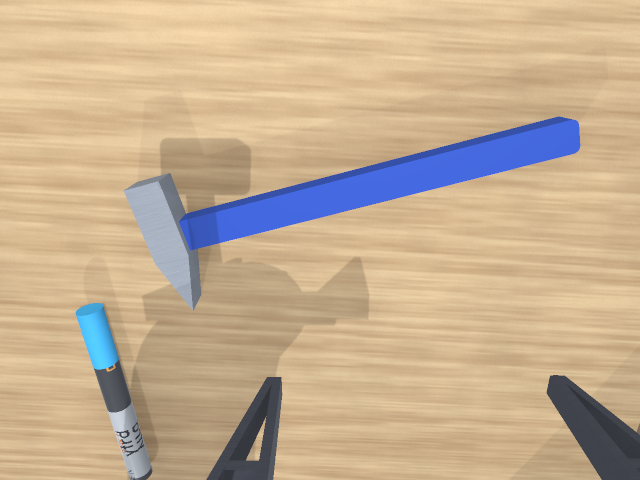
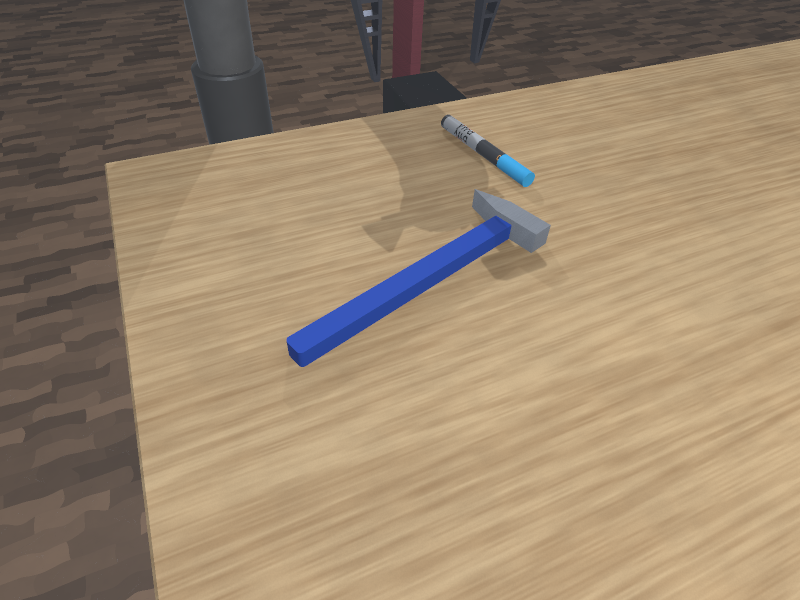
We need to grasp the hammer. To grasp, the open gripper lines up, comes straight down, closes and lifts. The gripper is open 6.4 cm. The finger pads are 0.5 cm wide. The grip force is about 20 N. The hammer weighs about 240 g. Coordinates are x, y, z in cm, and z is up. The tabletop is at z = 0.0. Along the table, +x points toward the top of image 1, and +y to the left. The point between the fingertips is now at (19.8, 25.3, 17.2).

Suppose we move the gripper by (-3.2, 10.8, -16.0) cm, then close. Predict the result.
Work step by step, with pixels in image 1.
Open fingertips: (123, 252) and (231, 251)
Their height above the table: 1.2 cm
Way in: clear.
The fingers overlap it by 0.9 cm from their tips.
Width at the pads: 2.0 cm
Once gripped, the pads press on it about 5° from head-on.
Weight: about 240 g
Center of mass: (199, 225), 2.2 cm horizontally from the middle of where it's gripped
The pads can hold that.
Answer: It's held firmly, and lifts cleanly.

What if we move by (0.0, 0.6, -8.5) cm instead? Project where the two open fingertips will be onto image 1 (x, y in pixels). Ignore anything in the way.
(283, 251) and (438, 250)
